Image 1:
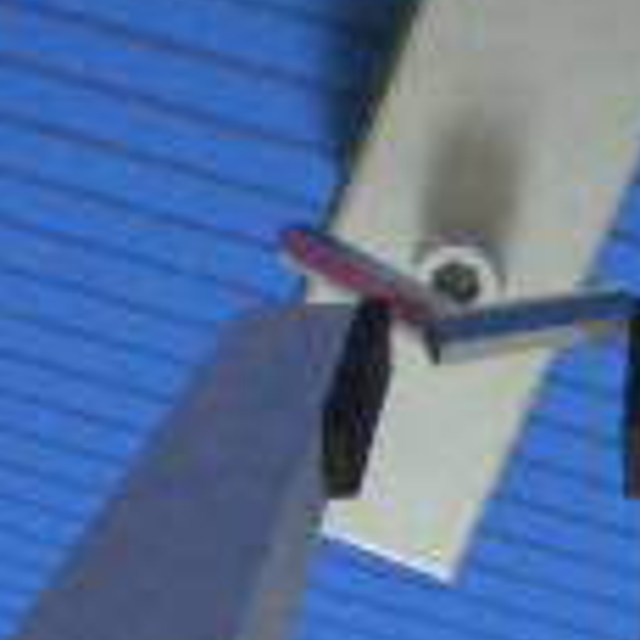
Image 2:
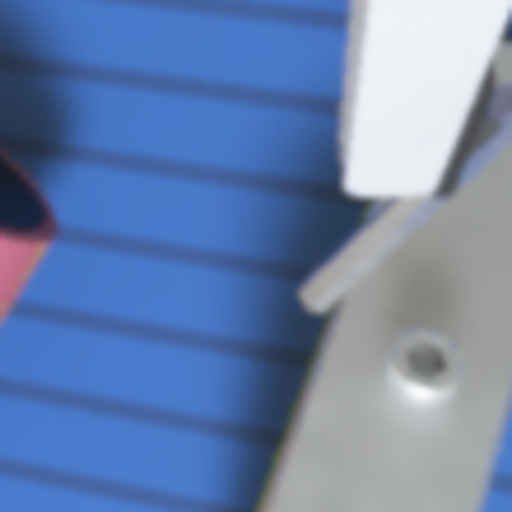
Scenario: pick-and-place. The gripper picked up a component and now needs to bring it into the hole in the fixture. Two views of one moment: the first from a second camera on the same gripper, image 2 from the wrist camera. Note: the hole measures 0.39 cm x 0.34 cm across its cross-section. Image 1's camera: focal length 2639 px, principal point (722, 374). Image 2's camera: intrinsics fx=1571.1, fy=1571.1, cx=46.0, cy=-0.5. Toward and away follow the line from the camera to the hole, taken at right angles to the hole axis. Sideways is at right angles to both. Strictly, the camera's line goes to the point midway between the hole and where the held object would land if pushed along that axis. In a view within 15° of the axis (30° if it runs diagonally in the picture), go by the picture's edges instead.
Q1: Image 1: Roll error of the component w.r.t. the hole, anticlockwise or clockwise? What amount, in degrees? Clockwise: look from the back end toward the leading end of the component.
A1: Unclear from this view: probably between 9° anticlockwise and 39° anticlockwise. I'd look again from closer, or from another side.
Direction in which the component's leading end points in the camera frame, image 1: [-0.46, -0.22, 0.86]
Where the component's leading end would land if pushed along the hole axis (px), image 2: (308, 313)
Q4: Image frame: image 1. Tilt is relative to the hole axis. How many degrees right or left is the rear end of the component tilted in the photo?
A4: 22° right.
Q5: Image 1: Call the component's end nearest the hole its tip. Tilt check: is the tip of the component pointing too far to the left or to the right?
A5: left
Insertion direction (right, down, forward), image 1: [0.00, -0.41, 0.91]
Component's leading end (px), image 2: (312, 298)
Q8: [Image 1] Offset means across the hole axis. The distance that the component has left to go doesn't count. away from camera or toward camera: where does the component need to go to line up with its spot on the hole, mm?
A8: away from camera, 0.9 mm
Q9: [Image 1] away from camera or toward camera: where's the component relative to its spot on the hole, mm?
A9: toward camera, 0.9 mm
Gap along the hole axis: 3.6 mm
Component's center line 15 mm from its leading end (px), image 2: (407, 210)
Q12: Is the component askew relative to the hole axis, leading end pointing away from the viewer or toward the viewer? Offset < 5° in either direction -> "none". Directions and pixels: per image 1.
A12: Away
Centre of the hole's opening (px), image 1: (455, 285)
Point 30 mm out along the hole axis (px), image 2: (493, 214)
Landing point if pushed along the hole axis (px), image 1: (302, 222)
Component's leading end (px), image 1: (294, 241)
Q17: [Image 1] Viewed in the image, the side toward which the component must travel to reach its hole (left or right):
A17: Right
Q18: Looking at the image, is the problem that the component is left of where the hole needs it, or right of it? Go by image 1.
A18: It's left of it.
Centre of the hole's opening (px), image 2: (426, 360)
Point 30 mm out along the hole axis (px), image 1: (409, 479)
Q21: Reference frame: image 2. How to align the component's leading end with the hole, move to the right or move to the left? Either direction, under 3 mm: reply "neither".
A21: Right
